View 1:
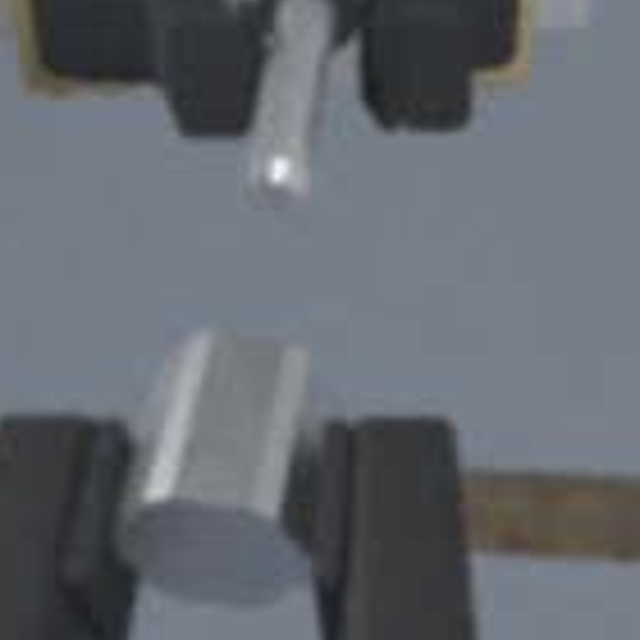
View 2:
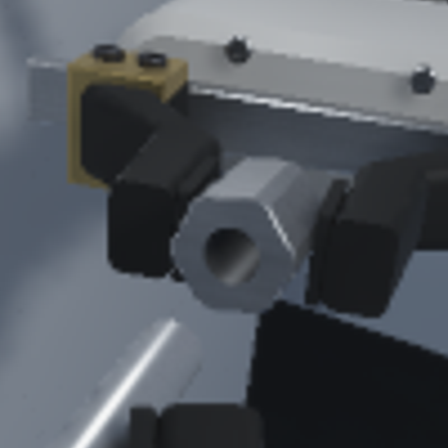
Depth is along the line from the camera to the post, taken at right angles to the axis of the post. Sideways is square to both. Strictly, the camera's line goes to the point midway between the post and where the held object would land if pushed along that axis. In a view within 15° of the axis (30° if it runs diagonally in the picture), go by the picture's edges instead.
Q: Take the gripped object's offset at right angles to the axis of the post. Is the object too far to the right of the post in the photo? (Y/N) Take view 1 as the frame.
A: Y
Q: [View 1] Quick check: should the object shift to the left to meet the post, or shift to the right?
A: It should shift to the left.
